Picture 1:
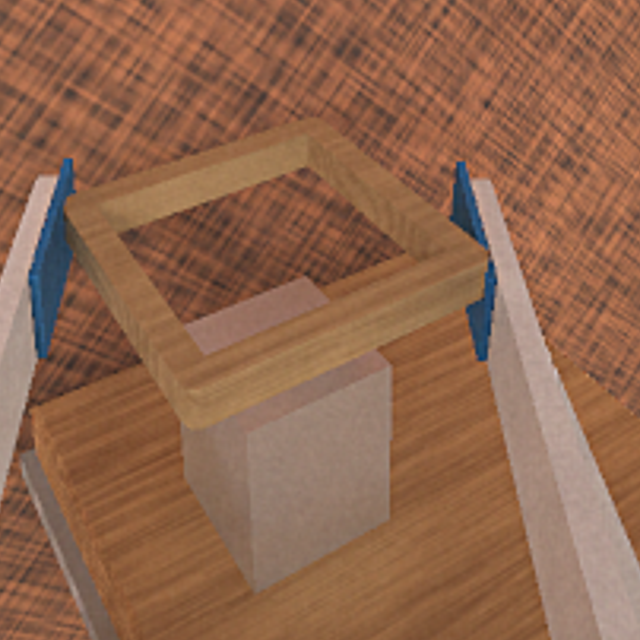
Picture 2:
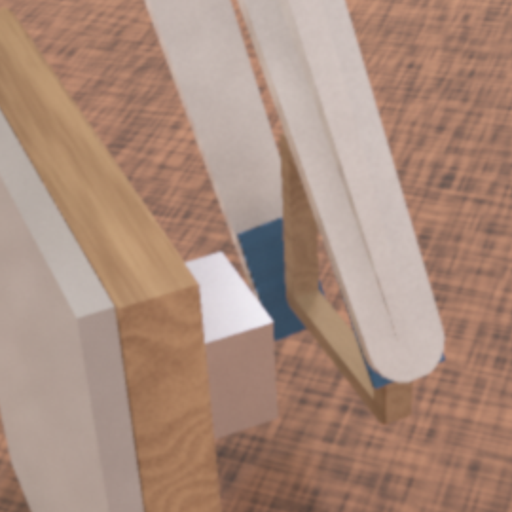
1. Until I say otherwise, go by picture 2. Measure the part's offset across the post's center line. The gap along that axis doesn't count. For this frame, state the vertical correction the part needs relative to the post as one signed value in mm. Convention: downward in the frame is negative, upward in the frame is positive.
-5.9 mm
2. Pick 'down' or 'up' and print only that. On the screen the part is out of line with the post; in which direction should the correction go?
down
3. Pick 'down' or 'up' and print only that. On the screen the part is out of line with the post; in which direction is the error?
up
